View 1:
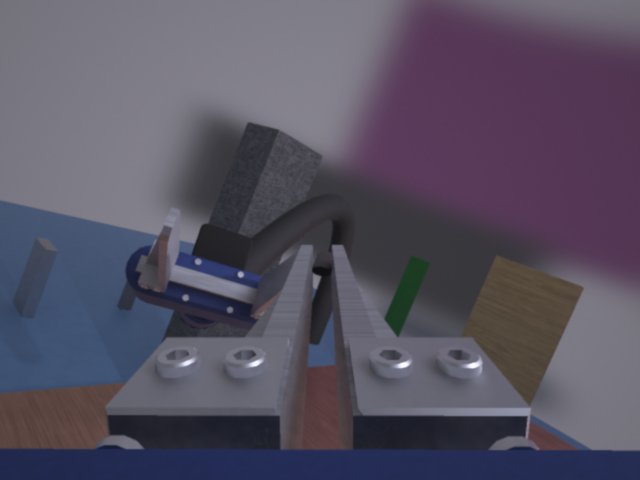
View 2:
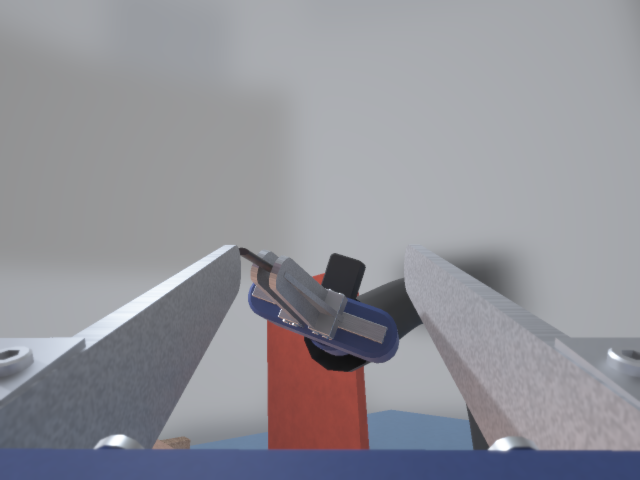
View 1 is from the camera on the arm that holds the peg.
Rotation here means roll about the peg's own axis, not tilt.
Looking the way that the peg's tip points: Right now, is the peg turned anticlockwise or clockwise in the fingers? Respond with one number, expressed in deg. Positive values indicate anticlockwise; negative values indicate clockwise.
-10
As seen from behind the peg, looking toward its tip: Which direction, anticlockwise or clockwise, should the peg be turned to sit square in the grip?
Anticlockwise
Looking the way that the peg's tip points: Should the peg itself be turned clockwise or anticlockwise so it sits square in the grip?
Anticlockwise
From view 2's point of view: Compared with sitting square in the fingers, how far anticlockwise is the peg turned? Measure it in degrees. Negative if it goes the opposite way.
+10
